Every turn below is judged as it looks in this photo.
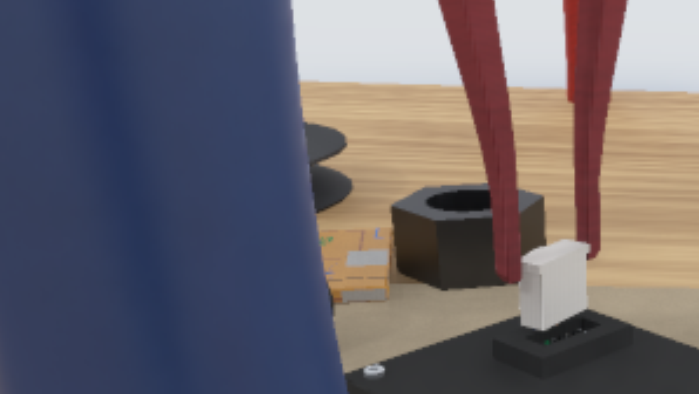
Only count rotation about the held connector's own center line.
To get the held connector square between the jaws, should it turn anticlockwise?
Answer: No
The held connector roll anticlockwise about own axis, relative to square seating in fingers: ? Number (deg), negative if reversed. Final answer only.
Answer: 12
